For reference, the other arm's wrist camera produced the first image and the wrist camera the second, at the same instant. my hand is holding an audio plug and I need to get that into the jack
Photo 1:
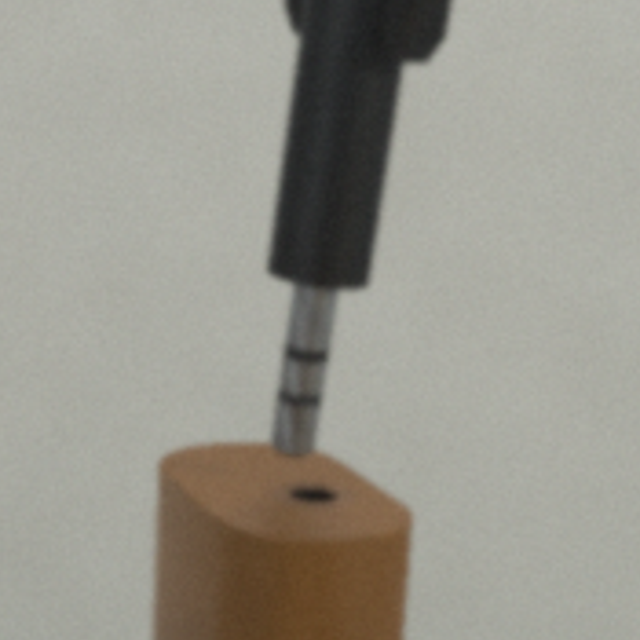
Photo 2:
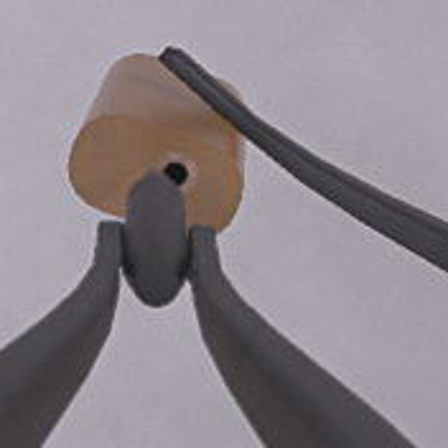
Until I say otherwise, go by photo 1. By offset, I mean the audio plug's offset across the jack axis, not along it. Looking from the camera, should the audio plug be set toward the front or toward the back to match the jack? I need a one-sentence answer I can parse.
It should be set toward the front.
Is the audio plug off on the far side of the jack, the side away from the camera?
Yes
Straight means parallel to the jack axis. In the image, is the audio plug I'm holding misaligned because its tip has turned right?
No
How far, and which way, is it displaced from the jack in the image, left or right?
1.9 mm left
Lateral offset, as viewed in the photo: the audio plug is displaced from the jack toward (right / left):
Left
